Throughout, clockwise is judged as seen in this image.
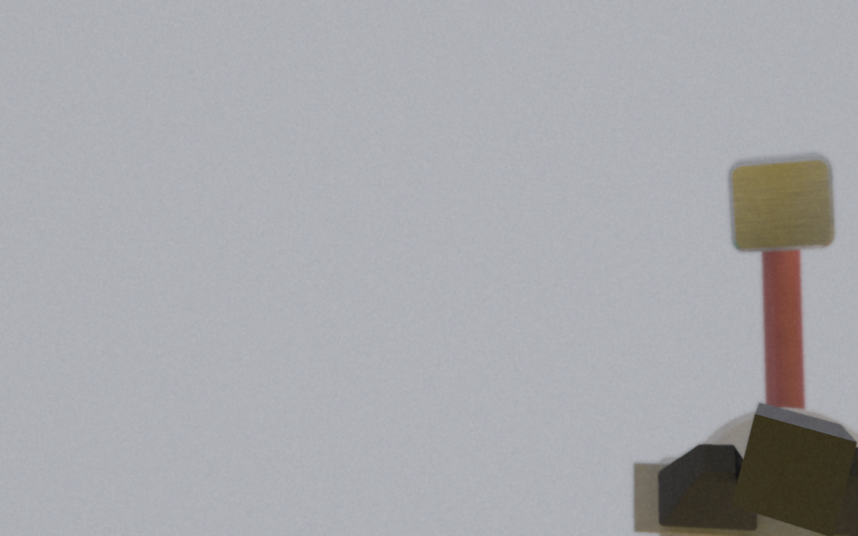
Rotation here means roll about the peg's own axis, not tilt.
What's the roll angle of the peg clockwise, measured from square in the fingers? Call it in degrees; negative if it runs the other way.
16

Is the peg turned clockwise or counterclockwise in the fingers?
Clockwise
